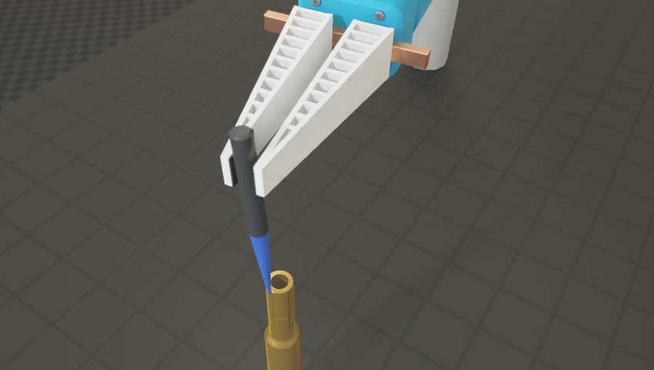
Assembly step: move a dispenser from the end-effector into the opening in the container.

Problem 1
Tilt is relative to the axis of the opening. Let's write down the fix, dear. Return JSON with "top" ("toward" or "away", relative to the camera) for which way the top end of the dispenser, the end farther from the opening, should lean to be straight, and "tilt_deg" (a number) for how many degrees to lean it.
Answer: {"top": "toward", "tilt_deg": 2}
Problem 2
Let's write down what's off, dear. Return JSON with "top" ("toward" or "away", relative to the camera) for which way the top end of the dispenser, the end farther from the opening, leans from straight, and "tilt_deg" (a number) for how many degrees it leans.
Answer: {"top": "away", "tilt_deg": 2}
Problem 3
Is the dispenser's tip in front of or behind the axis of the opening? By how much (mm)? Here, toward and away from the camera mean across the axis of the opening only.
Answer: In front, 7.7 mm
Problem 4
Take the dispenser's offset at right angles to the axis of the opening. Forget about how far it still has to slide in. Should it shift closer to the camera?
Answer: No
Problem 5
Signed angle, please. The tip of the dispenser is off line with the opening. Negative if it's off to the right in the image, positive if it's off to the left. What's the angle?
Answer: -4°
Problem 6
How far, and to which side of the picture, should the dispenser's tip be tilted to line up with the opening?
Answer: 4° to the left
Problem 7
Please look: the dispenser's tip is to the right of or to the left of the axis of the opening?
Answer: Left
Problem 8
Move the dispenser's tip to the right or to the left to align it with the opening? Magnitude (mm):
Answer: Right, 5.3 mm
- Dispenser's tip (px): (269, 292)
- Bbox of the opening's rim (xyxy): [270, 274, 288, 289]
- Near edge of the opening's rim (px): (280, 289)
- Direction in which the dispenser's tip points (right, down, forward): [0.04, 0.73, 0.68]
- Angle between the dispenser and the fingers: 88°
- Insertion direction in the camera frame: [-0.03, 0.71, 0.71]
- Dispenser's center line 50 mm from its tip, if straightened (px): (264, 226)
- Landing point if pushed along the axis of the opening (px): (269, 295)
